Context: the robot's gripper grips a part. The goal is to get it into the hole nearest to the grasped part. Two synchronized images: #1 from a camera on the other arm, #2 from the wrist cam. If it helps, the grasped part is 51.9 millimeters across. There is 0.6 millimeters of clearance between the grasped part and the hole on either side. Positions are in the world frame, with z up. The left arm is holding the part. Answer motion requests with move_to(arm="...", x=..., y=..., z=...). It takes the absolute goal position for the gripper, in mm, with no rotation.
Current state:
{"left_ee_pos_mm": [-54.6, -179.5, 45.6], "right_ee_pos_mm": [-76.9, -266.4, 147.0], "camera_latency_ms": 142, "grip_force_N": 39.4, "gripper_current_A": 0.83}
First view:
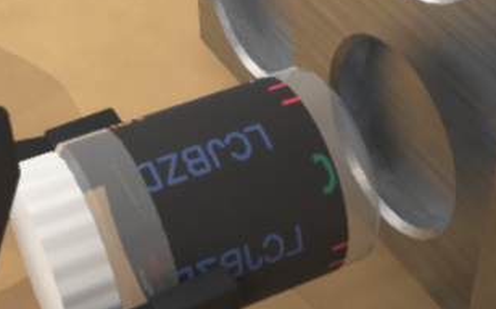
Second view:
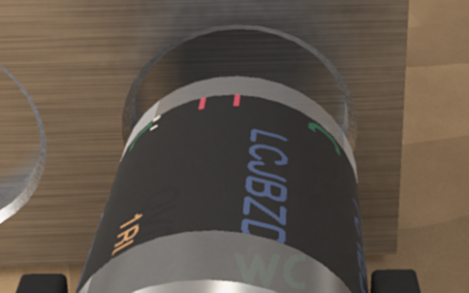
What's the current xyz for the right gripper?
[-76.9, -266.4, 147.0]
